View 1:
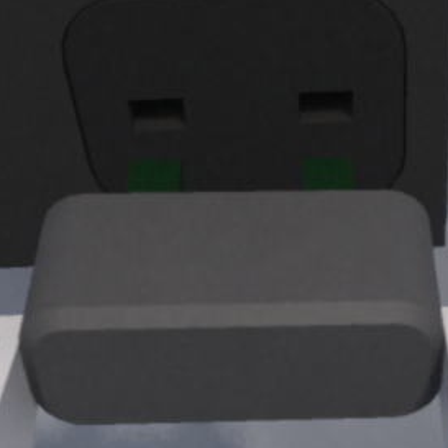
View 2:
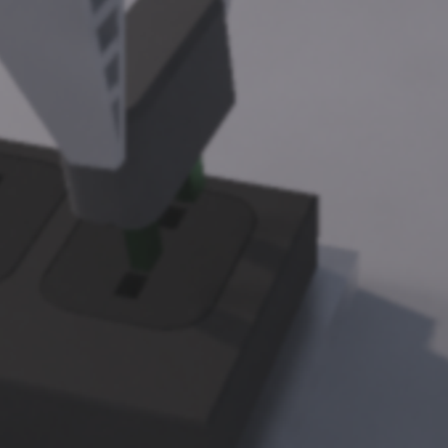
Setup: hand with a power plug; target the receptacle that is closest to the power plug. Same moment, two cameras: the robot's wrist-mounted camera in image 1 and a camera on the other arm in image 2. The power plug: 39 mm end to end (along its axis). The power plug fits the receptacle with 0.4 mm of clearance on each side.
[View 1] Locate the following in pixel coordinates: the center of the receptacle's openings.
[242, 110]
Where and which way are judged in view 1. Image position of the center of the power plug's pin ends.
[243, 169]
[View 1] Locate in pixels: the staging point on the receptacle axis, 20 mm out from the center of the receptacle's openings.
[240, 212]
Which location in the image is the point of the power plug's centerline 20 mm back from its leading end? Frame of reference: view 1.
[240, 265]
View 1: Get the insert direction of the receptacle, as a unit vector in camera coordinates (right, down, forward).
[-0.06, -0.78, 0.62]
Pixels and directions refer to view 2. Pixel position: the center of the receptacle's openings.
[151, 250]
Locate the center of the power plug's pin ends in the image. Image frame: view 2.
[170, 227]
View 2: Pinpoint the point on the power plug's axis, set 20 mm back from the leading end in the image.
[155, 138]
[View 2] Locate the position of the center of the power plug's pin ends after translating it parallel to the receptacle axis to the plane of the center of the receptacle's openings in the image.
[172, 255]
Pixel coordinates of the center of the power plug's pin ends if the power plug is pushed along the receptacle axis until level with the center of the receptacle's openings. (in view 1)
[244, 138]
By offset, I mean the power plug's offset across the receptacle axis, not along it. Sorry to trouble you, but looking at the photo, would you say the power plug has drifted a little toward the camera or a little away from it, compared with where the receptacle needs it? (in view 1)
away
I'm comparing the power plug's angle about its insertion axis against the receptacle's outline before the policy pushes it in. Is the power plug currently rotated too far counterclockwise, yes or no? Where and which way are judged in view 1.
No.
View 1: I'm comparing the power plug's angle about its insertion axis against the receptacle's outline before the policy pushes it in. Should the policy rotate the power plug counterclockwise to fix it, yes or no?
Yes.
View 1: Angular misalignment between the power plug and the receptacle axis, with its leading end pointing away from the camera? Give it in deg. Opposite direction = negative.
+5
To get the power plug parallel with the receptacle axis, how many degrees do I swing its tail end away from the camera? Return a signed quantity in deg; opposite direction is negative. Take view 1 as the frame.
+5
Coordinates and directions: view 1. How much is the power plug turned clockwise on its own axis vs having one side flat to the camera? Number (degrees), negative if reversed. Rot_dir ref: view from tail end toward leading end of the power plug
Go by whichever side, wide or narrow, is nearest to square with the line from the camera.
-5
